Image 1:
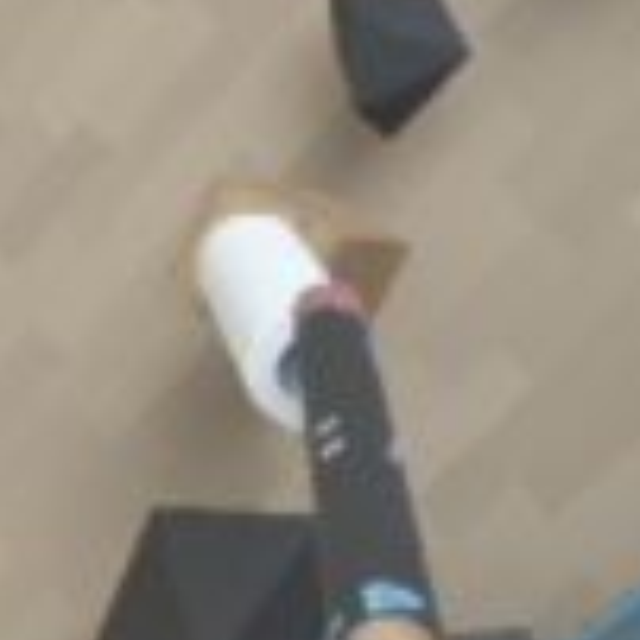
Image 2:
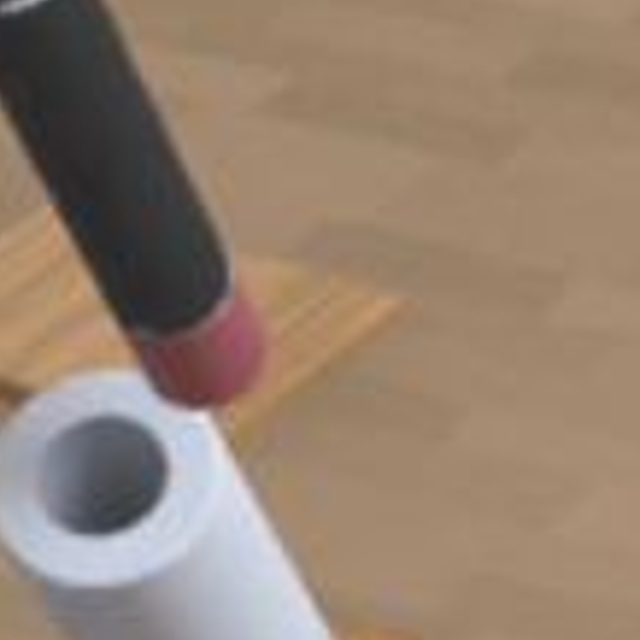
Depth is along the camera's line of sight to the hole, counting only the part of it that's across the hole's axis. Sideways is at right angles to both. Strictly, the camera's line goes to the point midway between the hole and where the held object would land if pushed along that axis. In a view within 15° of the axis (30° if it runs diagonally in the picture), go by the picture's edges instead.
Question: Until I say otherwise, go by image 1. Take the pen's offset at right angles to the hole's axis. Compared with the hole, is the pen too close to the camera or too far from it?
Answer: Too close

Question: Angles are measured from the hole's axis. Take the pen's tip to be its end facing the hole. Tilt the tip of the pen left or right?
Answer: Left

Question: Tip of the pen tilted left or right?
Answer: Right
